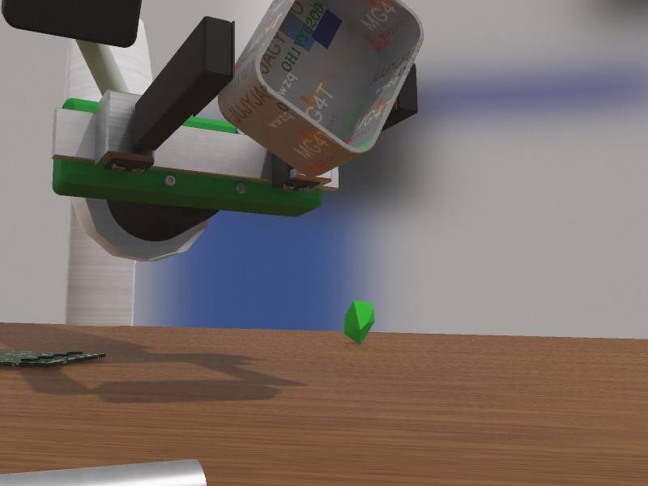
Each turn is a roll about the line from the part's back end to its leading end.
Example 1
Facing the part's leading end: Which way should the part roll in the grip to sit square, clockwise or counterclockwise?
counterclockwise
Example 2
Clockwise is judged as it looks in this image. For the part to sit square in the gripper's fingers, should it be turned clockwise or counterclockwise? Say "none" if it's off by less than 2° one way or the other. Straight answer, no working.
counterclockwise
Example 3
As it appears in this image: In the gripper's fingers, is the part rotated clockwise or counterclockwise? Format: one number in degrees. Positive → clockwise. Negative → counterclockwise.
28.2
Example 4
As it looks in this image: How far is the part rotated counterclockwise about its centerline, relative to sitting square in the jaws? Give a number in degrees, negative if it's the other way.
-28.2
